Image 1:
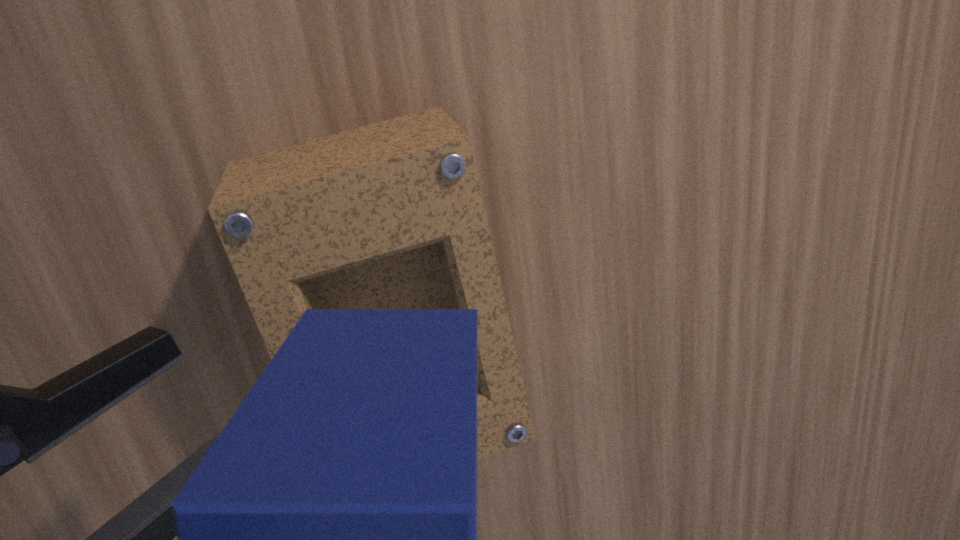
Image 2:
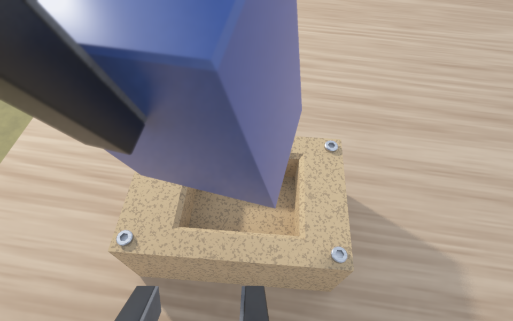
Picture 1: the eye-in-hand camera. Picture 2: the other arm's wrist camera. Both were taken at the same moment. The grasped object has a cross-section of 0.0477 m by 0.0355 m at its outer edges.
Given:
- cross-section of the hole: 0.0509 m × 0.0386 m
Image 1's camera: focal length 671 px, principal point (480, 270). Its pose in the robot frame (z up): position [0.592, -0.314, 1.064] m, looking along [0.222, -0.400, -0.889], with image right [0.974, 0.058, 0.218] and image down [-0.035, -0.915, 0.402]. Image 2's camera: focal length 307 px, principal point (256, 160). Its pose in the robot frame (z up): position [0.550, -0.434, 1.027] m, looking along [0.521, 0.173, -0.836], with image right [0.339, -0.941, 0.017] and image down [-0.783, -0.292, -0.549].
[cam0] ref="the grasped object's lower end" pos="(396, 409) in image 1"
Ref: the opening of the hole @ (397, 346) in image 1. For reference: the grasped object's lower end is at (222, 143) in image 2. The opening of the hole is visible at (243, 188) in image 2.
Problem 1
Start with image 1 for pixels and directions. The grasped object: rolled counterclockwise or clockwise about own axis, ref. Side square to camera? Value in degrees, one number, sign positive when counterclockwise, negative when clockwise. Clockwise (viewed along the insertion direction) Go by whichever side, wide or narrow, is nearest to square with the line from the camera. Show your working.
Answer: Across its leading end, its midline runs from (319, 409) to (473, 409)
Square to the camera, that would run from (320, 392) to (471, 426)
So it's rolled about 14° counterclockwise
Answer: 14

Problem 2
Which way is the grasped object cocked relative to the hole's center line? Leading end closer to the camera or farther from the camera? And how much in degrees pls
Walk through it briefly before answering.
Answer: Leading end at (396, 409)
30 mm back along its center line: (376, 494)
If it were straight, that would be at (414, 507)
The difference has a component of 18.6 px closer to the camera
At about 4.29 px/mm, that's 18.6 / 4.29 = 4.3 mm
Its back end leans asin(4.3 / 30) = 8° that way, so its leading end points farther from the camera
Answer: Farther, 8°

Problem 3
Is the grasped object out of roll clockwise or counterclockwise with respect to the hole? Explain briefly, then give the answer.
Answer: Across its leading end, its midline runs from (319, 409) to (473, 409)
Matched to the hole, that would run from (322, 424) to (471, 394)
So it's rolled about 13° clockwise
Answer: Clockwise

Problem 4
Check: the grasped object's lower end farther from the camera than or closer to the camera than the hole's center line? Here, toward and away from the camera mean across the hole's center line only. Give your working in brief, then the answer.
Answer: Image 1: leading end at (396, 409), hole at (397, 346)
Image 2: leading end at (222, 143), hole at (243, 188)
Let g be the gap along the axis, d the offset away from image 1's camera, and s the offset to the right in image 1
s ≈ -3.1 mm
In image 1 it looks 13.5 mm out along the axis: 0.51 g + 0.86 d + 0.01 s = 13.5
In image 2 it looks 15.7 mm out along the axis: 0.47 g - 0.2 d + 0.86 s = 15.7
Solving: g = 36.5 mm, d = -5.9 mm
Answer: Closer

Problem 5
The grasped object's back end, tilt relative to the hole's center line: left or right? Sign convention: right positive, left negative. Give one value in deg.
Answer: -12

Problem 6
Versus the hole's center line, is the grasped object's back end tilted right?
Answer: No

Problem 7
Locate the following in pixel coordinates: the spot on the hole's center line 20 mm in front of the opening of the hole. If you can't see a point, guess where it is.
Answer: (406, 387)

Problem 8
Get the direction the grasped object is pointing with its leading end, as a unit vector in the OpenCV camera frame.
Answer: [0.00, -0.30, 0.95]

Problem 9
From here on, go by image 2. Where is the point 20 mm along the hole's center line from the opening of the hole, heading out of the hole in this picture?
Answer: (242, 164)

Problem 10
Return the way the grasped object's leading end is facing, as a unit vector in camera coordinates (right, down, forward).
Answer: [0.16, 0.39, 0.91]

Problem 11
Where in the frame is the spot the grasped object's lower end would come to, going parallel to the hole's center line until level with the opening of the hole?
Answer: (228, 192)

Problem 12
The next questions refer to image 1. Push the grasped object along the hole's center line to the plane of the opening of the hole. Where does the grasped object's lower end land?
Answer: (382, 329)

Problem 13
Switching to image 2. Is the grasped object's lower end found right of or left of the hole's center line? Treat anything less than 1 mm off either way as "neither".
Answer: Left

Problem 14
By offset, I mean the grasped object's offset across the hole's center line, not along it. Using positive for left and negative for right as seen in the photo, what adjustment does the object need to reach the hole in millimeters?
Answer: -6.7 mm
